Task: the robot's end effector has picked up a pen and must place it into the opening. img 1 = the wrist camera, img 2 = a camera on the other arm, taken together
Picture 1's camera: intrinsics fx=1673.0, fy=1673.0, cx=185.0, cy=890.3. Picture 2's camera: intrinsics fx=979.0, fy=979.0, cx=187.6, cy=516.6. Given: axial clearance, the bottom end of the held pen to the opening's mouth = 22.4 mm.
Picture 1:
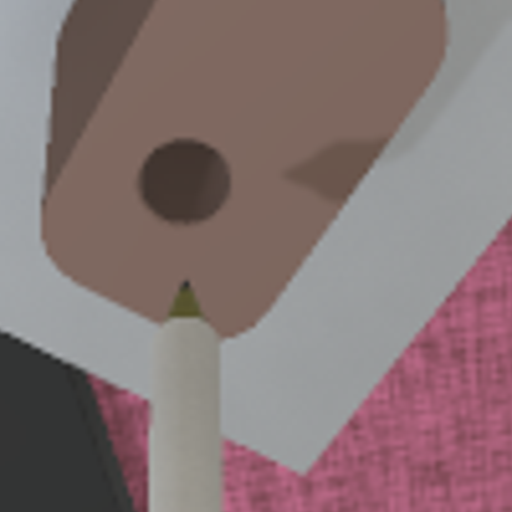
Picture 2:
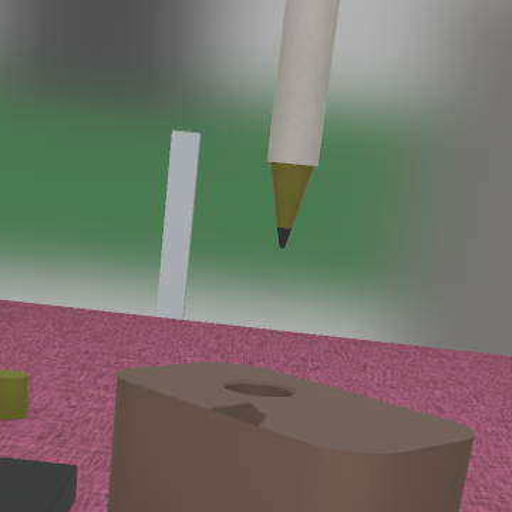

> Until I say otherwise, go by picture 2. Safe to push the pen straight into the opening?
Yes. It's lined up and straight, so push it straight in.
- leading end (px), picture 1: [185, 282]
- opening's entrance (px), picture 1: [185, 185]
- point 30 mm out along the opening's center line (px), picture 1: [185, 327]
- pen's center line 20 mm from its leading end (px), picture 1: [185, 387]
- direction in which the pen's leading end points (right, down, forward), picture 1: [0.00, -0.80, 0.60]
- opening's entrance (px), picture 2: [259, 388]
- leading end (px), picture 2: [281, 248]
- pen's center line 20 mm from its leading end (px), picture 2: [299, 110]
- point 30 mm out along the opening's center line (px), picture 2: [282, 196]
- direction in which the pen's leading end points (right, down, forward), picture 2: [-0.10, 0.94, 0.33]
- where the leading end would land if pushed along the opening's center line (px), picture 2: [264, 389]
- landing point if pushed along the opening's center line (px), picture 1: [185, 178]

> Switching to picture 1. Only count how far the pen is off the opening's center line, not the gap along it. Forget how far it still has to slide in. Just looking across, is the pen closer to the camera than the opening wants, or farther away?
closer

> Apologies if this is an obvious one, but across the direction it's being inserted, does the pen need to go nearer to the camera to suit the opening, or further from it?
further
